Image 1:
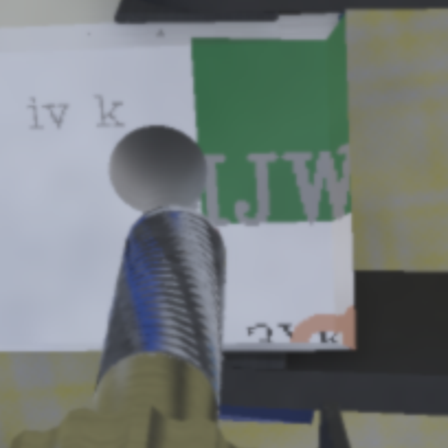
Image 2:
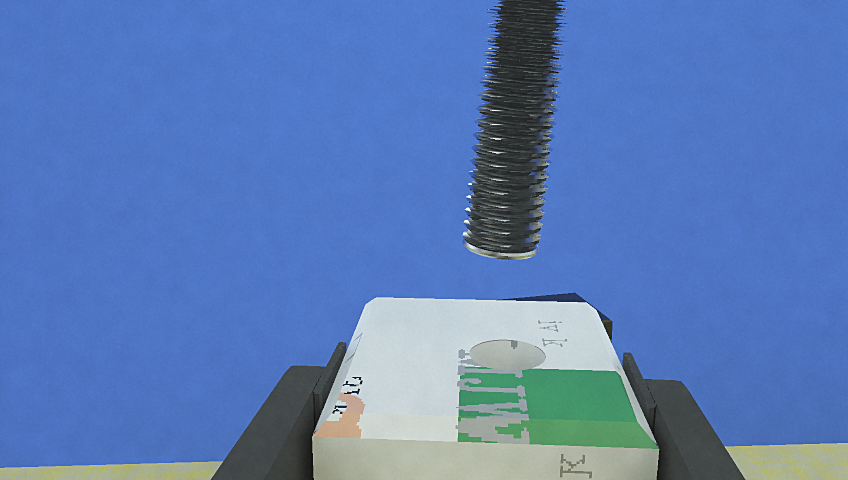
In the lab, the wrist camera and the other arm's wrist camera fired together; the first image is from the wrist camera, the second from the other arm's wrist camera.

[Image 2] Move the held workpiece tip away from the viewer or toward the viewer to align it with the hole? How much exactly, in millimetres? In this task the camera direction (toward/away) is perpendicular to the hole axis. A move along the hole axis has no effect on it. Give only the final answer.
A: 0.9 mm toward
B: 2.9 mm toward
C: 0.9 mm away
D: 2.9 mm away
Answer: D
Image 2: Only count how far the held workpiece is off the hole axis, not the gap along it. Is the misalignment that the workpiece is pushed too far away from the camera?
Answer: No
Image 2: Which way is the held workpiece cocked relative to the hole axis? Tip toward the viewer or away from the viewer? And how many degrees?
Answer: away, 1.5 degrees
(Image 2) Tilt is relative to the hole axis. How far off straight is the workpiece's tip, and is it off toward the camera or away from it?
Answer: 1.5°, away from the camera
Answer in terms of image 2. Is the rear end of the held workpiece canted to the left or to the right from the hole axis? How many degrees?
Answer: right, 5.0 degrees
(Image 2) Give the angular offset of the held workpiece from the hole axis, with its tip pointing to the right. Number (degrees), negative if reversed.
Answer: -5.0
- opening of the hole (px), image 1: (157, 170)
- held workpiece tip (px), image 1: (175, 251)
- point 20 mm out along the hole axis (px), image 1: (140, 257)
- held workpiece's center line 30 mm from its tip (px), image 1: (157, 394)
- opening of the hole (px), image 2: (507, 354)
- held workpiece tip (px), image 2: (500, 248)
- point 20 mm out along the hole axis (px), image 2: (512, 210)
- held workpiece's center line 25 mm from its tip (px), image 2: (524, 44)
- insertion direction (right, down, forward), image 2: [0.00, 0.97, 0.26]
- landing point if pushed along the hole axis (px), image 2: (496, 362)
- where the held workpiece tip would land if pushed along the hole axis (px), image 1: (186, 183)
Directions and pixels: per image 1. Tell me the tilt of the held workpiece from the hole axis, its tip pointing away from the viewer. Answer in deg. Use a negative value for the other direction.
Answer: 5.1
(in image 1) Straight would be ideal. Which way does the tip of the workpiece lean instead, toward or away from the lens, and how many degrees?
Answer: Away from the lens, 5.1°
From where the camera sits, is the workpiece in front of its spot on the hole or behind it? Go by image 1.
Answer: behind
